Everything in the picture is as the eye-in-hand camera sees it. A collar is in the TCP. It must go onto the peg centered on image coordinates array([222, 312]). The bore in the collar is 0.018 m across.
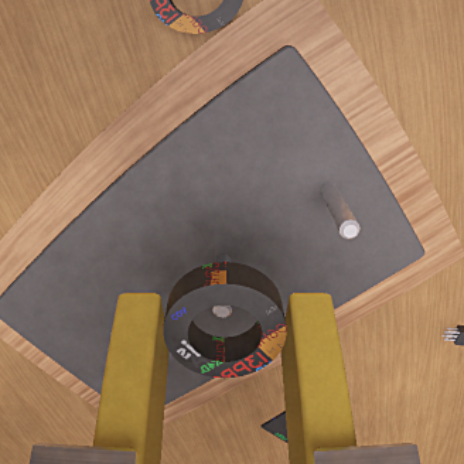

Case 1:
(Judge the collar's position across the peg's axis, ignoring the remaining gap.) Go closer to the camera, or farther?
Farther.
